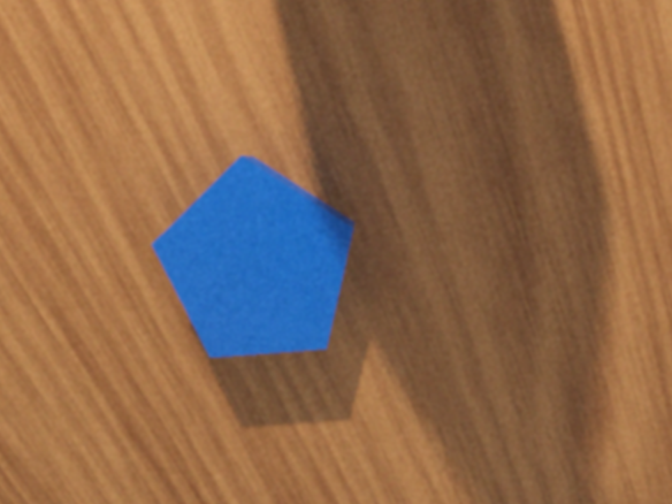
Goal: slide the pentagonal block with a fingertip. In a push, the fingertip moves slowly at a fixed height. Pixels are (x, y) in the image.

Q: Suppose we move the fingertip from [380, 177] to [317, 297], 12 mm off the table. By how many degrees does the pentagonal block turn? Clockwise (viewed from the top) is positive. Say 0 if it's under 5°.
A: 38
